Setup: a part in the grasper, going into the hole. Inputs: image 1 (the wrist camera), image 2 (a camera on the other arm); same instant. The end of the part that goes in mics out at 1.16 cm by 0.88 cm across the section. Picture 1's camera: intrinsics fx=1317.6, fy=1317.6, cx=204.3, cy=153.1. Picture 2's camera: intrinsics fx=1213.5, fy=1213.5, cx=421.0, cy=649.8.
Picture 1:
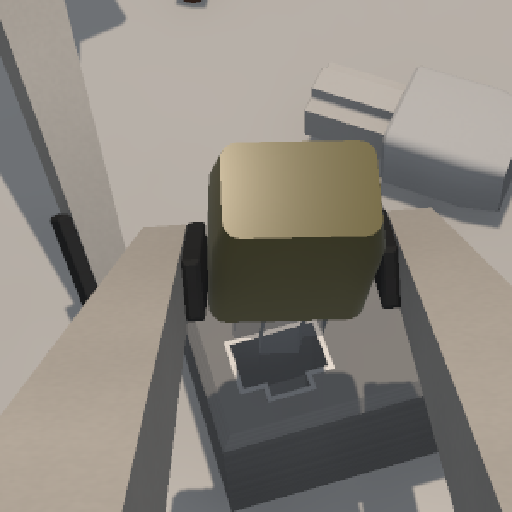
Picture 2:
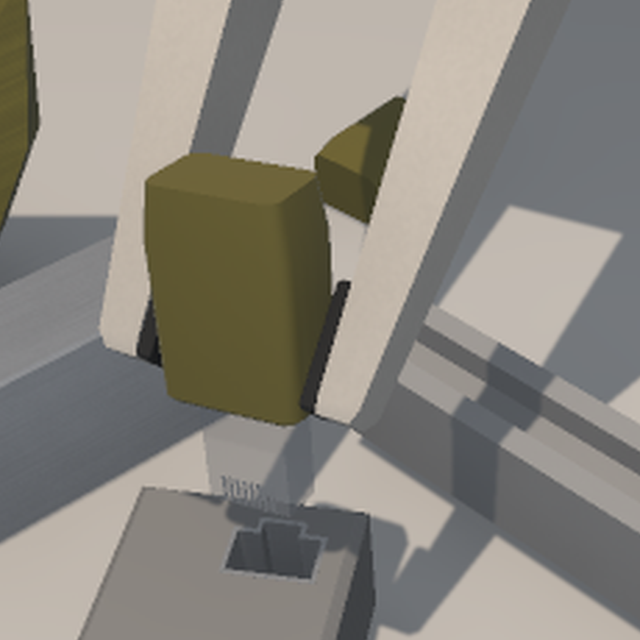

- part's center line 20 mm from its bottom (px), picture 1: (287,259)
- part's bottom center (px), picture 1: (276,313)
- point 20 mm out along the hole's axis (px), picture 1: (274,278)
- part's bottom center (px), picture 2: (263,495)
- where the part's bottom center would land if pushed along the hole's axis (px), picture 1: (279,356)
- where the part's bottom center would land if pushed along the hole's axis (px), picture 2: (273,554)
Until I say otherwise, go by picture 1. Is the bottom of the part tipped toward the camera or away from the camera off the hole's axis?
away
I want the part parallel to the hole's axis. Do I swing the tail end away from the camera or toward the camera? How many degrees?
12.2° away
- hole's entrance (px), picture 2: (273,554)
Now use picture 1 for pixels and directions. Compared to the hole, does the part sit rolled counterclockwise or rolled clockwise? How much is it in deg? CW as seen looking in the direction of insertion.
14.0° clockwise
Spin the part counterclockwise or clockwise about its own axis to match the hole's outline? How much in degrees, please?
14.0° counterclockwise
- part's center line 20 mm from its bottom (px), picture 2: (249,354)
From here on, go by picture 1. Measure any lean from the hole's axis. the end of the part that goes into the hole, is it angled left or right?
left
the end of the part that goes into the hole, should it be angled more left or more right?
right
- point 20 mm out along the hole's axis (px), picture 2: (255,449)
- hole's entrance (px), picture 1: (278,355)
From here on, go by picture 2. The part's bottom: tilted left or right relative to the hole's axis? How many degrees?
3.5° left
